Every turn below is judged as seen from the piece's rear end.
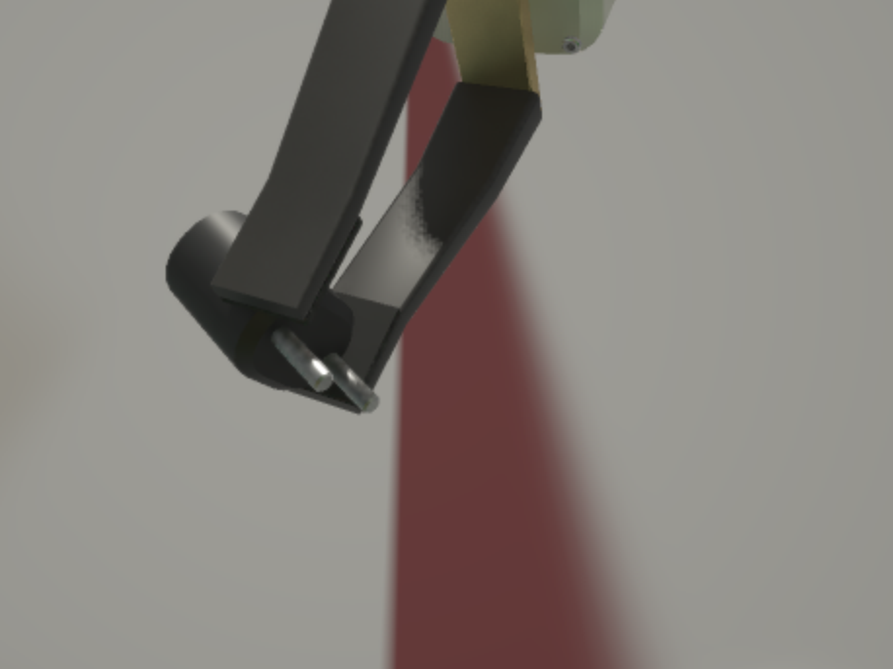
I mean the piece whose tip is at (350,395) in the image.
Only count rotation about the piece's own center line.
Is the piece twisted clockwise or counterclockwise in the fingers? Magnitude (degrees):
clockwise, 17 degrees
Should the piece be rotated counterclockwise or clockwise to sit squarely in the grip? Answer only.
counterclockwise
